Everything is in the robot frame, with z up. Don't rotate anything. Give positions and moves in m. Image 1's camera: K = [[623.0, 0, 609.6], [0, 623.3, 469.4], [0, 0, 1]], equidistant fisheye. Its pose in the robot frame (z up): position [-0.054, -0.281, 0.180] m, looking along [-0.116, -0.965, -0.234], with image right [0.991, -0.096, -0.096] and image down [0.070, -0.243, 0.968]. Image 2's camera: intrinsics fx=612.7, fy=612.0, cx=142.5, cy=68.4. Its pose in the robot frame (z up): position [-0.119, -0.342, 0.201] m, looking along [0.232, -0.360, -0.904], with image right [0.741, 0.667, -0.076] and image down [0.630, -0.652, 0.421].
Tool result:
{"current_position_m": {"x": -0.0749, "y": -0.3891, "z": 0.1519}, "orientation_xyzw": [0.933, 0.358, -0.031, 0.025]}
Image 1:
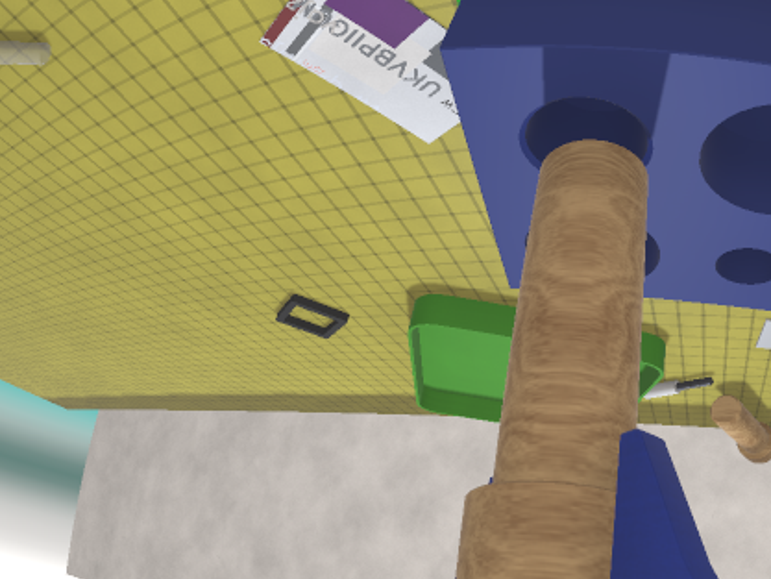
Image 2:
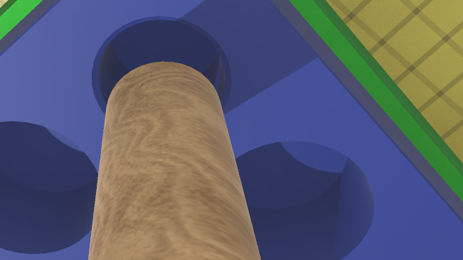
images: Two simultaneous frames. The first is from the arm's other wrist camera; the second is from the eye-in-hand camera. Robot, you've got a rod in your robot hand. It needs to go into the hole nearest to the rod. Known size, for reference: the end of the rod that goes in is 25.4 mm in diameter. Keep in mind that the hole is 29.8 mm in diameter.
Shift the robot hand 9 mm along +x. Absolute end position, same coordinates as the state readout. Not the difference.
{"x": -0.0659, "y": -0.3891, "z": 0.1519}
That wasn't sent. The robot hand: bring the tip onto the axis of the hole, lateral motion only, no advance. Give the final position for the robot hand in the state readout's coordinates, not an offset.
{"x": -0.0777, "y": -0.3874, "z": 0.1519}
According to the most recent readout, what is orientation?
[0.933, 0.358, -0.031, 0.025]
